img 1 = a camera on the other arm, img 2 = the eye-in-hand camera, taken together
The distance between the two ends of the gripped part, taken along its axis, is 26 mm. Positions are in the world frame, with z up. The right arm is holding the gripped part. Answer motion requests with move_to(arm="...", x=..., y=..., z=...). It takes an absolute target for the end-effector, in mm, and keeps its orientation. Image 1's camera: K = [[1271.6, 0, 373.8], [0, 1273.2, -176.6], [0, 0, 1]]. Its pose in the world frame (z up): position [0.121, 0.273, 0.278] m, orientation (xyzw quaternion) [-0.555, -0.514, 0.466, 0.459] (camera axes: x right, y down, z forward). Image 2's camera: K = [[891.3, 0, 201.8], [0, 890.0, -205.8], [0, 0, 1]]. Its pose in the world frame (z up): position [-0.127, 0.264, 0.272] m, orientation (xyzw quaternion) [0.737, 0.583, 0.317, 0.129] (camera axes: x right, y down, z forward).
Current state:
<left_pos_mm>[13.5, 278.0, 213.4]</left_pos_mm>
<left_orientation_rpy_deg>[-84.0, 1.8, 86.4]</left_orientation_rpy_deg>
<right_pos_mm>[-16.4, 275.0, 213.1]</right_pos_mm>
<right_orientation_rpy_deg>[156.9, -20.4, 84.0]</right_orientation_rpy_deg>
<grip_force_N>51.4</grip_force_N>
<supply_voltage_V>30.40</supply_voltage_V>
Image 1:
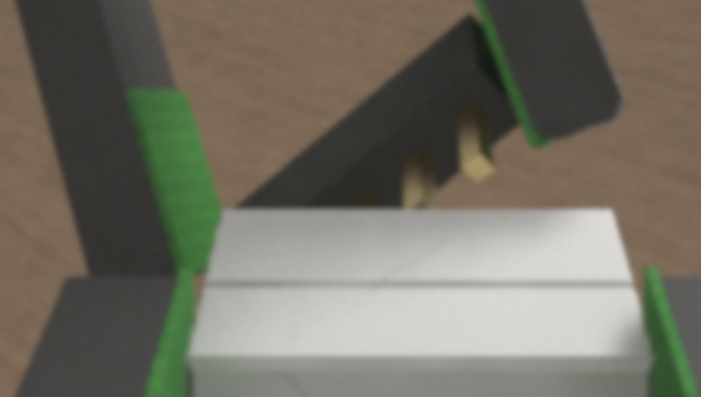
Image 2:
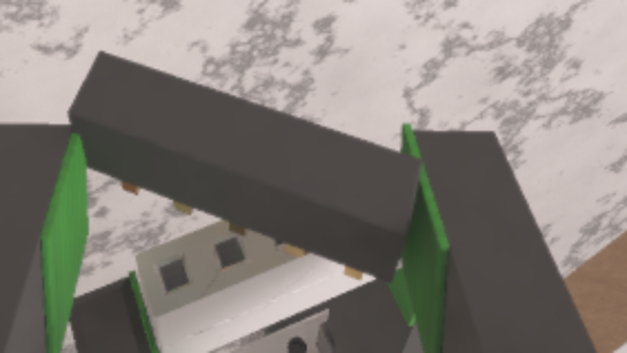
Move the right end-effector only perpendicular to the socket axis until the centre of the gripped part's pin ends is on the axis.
move_to(arm="right", x=-15.8, y=280.6, z=215.2)
